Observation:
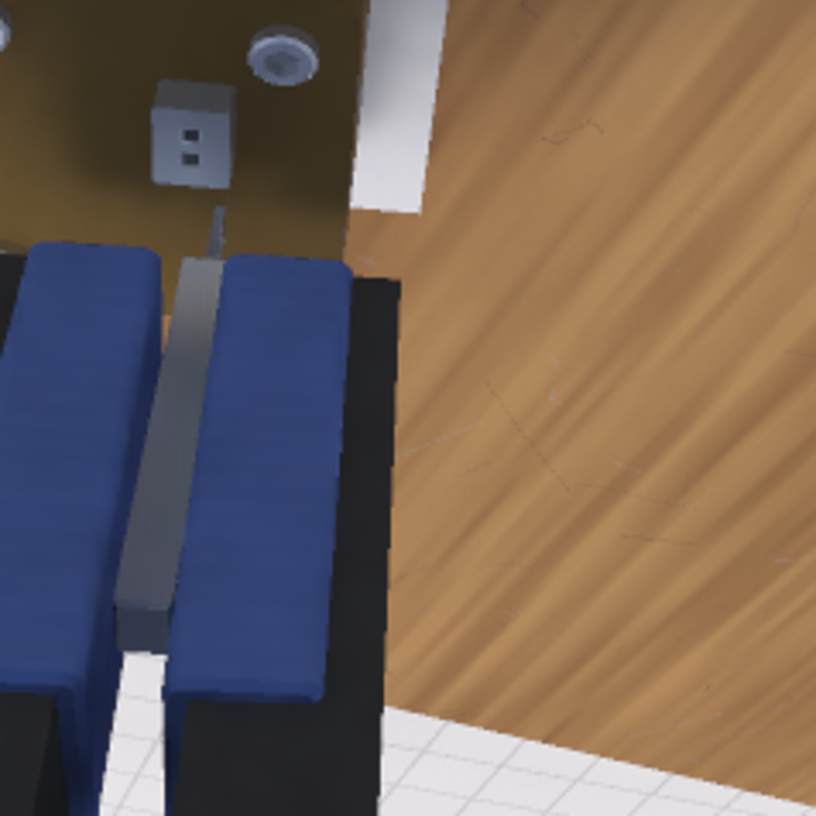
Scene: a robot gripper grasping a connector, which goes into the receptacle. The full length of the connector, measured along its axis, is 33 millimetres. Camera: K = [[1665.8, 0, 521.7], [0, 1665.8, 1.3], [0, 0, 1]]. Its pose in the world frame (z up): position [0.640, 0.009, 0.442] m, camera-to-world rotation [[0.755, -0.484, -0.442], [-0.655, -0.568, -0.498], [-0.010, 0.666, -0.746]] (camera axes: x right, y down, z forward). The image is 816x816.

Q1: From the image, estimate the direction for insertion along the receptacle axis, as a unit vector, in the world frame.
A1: [0.00, 0.00, -1.00]
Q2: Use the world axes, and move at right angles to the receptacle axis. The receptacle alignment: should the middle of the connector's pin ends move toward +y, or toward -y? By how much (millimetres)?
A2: +y, 5.7 mm
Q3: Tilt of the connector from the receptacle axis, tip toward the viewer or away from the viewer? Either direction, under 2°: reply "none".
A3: none
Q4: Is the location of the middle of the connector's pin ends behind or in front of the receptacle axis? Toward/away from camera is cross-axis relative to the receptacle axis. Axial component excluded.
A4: Behind
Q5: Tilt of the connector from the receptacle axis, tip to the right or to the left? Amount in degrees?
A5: 0°
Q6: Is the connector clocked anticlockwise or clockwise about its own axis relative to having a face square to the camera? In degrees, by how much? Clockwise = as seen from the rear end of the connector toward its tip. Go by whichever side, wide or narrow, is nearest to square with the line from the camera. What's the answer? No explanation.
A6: Anticlockwise, 6°
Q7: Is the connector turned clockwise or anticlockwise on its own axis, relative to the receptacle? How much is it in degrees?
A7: 0°
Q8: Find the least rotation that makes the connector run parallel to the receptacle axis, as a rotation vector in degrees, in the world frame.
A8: [0, 0, 0]
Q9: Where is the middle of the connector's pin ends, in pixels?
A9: (220, 221)
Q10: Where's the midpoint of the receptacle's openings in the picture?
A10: (191, 149)
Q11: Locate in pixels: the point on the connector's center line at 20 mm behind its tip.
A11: (177, 448)
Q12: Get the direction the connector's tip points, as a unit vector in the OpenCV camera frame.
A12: [0.01, -0.66, 0.75]
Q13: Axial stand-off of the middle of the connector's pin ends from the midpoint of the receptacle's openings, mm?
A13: 1.7 mm
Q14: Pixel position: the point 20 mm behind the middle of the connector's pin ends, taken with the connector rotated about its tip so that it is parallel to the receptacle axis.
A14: (177, 449)
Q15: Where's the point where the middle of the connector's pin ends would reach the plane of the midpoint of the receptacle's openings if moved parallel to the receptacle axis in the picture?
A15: (223, 204)
